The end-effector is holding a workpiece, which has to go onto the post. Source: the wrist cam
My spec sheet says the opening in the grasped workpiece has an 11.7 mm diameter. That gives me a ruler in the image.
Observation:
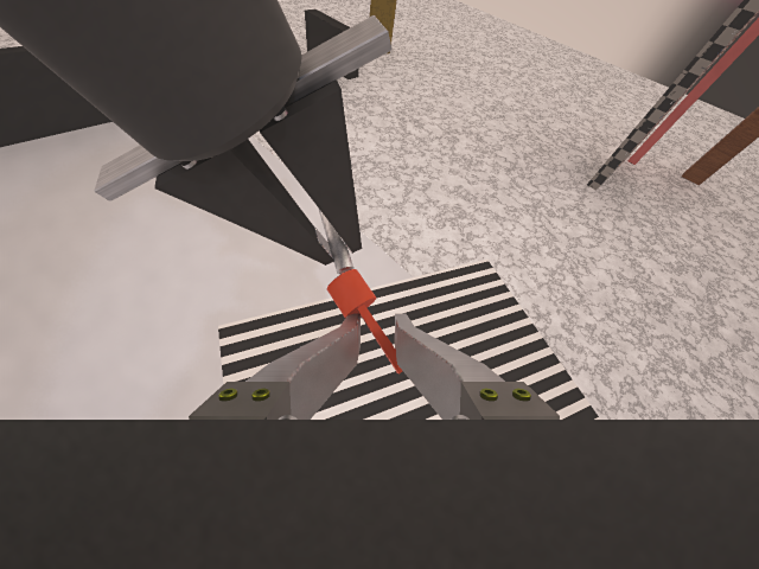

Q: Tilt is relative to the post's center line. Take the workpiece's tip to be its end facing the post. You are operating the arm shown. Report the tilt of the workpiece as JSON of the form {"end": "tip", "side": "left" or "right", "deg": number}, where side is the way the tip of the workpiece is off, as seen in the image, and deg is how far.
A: {"end": "tip", "side": "left", "deg": 16}

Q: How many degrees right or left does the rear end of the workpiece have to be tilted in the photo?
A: 16° left.

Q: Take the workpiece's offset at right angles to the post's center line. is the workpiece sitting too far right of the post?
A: no

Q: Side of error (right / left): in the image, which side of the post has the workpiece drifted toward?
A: Left

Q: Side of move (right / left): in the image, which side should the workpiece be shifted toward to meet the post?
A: Right
